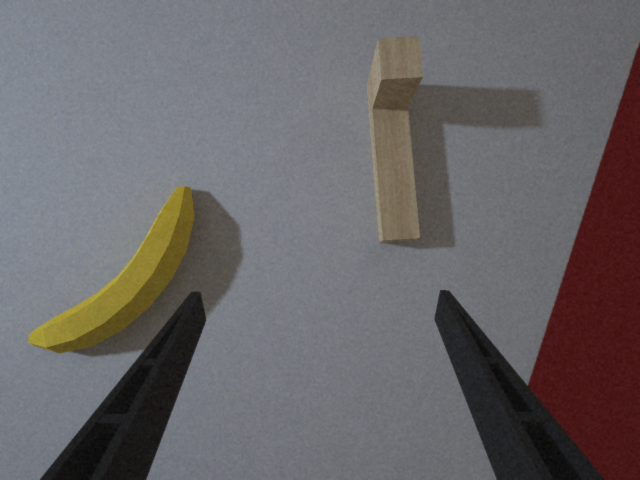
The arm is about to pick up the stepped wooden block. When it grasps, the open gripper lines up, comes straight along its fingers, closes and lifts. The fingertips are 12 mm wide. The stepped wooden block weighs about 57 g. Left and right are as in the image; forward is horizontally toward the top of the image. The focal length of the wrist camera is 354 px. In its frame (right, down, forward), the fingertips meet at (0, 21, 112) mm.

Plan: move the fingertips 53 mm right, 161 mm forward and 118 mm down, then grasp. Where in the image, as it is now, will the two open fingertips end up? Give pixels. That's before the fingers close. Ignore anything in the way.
(343, 57) and (449, 57)

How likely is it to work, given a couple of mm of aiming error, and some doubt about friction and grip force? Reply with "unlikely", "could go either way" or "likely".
likely
